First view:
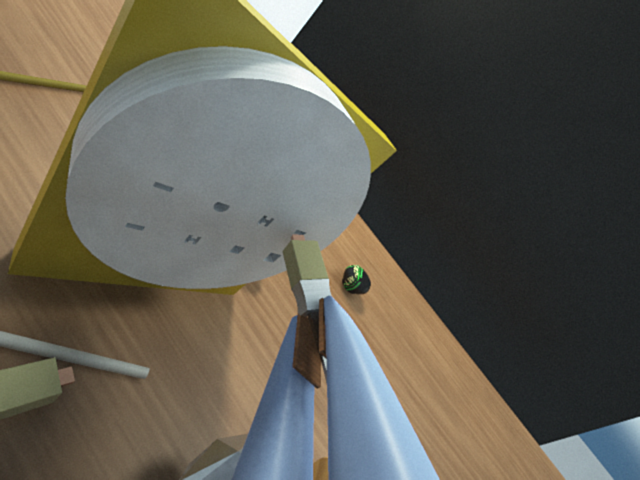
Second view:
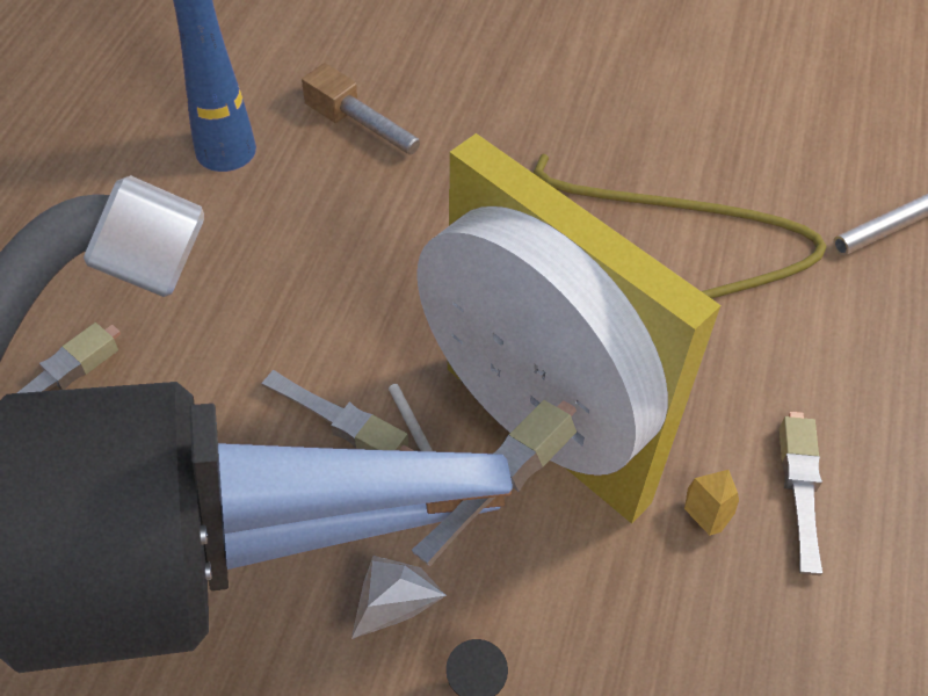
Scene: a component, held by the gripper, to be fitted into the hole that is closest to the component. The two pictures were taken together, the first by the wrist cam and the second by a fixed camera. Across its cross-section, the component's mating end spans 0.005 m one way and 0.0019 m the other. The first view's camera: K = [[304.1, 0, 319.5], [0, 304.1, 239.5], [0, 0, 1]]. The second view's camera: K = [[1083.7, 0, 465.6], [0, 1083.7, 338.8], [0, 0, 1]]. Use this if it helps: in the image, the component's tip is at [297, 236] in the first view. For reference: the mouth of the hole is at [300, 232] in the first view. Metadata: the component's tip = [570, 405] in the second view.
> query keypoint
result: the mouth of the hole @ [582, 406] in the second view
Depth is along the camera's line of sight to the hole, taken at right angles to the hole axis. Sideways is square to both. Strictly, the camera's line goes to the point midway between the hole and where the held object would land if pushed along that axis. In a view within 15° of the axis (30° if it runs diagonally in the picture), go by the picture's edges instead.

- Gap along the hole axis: 2.6 mm
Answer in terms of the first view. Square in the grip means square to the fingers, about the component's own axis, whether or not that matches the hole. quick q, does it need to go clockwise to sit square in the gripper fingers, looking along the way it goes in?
yes
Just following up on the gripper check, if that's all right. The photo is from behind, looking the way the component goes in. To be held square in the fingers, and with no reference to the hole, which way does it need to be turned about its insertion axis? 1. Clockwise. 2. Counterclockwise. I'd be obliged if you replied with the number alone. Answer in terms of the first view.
1
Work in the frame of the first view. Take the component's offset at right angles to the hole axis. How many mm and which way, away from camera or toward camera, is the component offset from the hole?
2.5 mm toward the camera.
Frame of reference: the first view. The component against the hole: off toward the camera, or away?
toward the camera
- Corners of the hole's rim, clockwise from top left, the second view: [576, 399], [589, 409], [588, 413], [575, 403]
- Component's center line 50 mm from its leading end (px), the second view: [457, 520]
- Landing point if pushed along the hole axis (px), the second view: [575, 400]
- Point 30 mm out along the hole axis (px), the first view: [326, 299]
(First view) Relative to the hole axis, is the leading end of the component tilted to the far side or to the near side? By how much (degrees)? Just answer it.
Near side, 4.8°
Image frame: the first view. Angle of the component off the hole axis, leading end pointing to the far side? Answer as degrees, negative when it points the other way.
-4.8
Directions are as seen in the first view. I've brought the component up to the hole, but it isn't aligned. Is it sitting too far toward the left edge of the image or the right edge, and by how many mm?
The left edge, 1.5 mm
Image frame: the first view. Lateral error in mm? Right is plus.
-1.5 mm
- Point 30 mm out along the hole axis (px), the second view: [515, 467]
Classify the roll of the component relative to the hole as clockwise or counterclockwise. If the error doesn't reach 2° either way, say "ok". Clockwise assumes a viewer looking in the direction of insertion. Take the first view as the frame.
Counterclockwise
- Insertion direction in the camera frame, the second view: [0.70, -0.57, 0.43]
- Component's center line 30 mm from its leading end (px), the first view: [316, 309]
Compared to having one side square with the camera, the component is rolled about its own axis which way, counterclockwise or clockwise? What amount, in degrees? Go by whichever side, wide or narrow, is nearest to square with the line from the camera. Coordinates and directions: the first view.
Unclear from this view: somewhere between 43.0° clockwise and 9.0° clockwise. I'd look again from closer, or from another side.
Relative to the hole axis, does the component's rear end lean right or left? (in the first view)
Left
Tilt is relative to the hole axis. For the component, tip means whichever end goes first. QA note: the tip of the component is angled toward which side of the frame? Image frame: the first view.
Right
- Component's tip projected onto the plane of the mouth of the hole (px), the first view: [295, 230]
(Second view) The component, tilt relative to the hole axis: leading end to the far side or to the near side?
Near side
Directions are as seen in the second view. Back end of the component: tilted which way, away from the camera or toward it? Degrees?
Away from the camera, 6.4°
